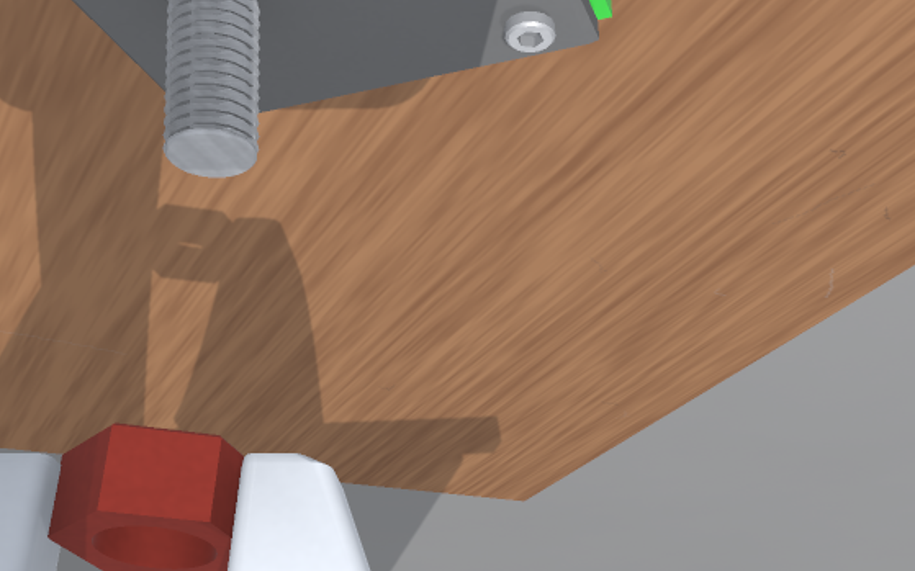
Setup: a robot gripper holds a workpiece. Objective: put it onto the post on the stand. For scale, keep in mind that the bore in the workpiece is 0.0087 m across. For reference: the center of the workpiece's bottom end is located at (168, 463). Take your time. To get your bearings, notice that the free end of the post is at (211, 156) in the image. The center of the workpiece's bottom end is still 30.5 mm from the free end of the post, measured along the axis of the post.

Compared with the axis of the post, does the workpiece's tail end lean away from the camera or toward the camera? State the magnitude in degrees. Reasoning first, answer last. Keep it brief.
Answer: If it were straight, the workpiece would be seen about 71° from end-on
It's seen about 67° from end-on
Its tail end leans 71 - 67 = 4° toward the camera, so its leading end points away from the camera
Final answer: Toward, 4 deg

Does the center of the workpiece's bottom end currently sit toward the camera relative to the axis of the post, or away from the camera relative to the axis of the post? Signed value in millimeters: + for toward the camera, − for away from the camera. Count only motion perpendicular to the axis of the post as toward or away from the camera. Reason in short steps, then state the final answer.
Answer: Leading end at (168, 463), post at (211, 156)
Gap along the axis ≈ 30.5 mm
Pushed straight on, it lands at (178, 109)
Its miss has a component of 43.7 px toward the camera
Scale that way ≈ 6.29 px/mm
Offset = 43.7 / 6.29 = 6.9 mm
Final answer: 6.9
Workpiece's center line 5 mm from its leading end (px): (158, 525)
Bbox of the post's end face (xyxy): [164, 132, 257, 178]
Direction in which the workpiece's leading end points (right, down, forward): [0.00, -0.91, 0.42]
